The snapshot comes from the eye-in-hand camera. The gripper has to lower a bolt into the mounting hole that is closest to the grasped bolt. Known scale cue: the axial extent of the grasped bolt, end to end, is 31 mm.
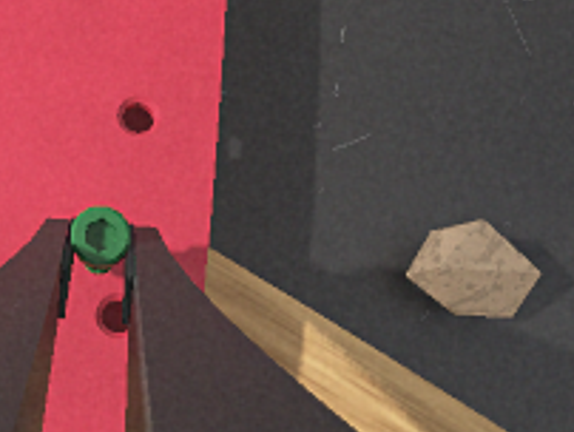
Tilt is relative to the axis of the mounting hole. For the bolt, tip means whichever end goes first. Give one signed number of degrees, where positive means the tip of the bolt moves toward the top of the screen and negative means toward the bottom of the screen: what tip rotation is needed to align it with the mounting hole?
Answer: -2

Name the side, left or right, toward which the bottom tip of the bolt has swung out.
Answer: right

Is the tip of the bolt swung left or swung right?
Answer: It's swung right.

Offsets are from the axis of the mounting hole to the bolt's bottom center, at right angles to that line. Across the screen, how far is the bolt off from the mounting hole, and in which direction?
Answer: 3.8 mm to the left

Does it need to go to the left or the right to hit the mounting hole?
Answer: right

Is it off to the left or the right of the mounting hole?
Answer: left

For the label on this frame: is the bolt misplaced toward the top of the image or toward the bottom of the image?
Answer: Top

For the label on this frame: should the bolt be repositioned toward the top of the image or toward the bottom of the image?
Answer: Bottom

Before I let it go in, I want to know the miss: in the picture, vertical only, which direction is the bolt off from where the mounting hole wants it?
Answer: Up
